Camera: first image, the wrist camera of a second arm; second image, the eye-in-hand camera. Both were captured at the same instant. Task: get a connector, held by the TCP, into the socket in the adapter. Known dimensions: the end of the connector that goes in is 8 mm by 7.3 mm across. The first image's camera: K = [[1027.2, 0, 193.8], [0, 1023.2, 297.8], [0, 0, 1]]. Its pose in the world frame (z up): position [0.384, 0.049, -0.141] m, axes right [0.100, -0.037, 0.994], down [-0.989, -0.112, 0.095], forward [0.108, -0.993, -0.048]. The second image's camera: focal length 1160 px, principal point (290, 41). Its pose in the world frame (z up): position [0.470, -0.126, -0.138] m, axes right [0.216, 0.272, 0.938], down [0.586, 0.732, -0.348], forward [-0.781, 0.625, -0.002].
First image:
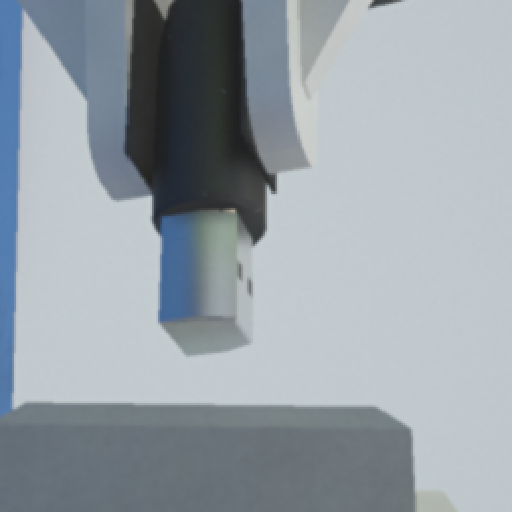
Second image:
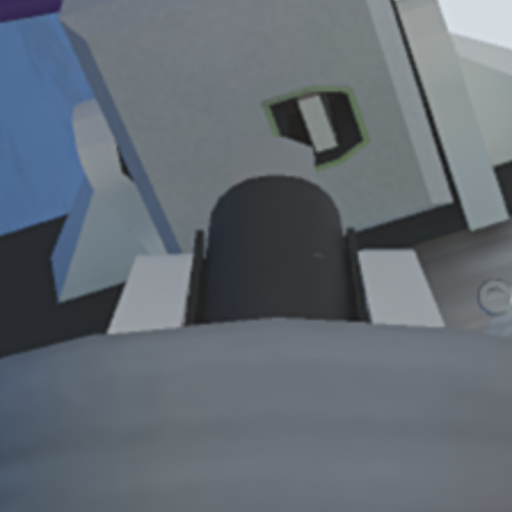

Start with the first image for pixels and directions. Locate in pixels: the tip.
(208, 337)

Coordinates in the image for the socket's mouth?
(257, 438)

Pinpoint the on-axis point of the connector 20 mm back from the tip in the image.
(210, 163)

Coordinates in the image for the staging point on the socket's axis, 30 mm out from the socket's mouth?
(256, 140)

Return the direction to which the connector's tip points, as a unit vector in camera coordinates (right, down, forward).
[-0.02, 0.89, -0.46]

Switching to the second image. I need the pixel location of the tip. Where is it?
(274, 174)

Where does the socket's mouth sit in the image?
(318, 128)

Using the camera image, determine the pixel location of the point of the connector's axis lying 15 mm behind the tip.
(275, 252)

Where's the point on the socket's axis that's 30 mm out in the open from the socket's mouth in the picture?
(352, 318)

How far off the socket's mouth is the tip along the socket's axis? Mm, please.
10.3 mm

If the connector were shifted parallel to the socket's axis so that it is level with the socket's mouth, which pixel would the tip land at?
(268, 120)

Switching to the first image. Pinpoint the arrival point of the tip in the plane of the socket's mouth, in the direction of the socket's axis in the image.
(206, 443)

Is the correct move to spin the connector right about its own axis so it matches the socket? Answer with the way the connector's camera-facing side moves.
yes

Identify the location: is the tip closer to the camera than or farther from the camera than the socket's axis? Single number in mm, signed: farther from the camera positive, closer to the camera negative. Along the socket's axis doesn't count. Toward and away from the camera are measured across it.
2.6

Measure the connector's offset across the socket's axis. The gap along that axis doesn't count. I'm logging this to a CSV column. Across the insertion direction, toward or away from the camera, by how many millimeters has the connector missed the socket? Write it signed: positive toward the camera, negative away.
-2.6

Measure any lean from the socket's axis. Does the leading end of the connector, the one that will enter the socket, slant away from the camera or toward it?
toward
